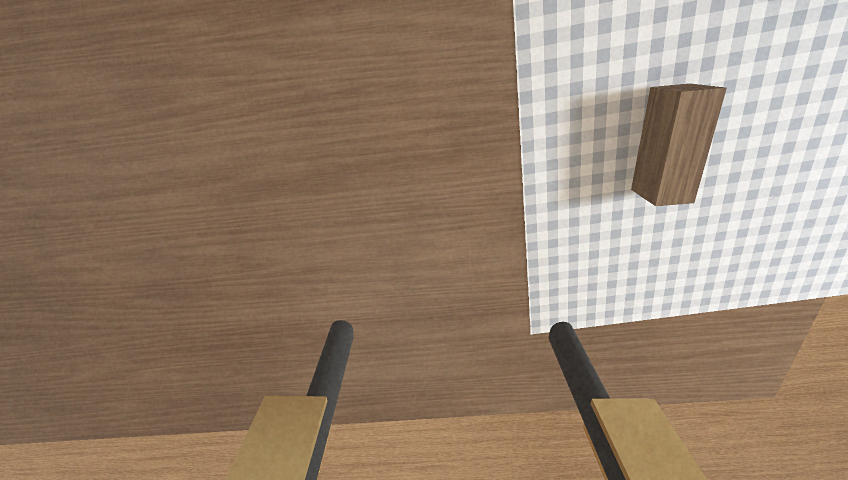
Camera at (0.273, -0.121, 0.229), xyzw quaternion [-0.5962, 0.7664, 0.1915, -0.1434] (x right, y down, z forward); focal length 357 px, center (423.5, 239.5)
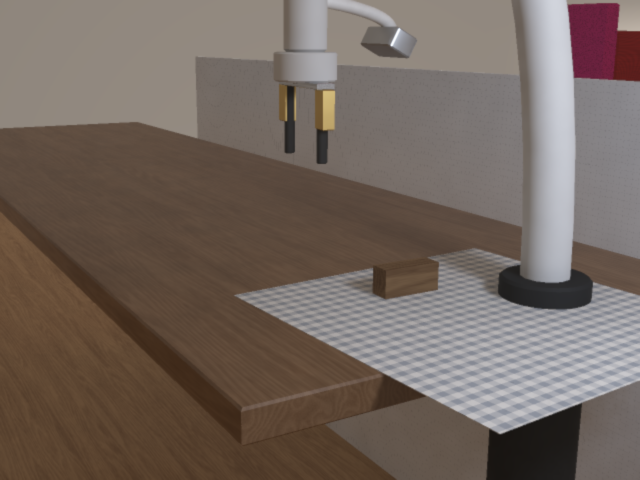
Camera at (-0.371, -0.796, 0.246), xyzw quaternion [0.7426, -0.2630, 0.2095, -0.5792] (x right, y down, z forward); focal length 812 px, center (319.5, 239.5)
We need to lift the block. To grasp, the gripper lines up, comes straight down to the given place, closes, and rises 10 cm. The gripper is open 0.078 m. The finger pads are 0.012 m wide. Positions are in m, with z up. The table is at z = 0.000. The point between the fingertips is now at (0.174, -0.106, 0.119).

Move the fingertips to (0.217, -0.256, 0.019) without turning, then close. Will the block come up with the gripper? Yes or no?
Yes

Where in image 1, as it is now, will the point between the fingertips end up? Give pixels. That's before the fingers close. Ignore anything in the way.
(692, 95)
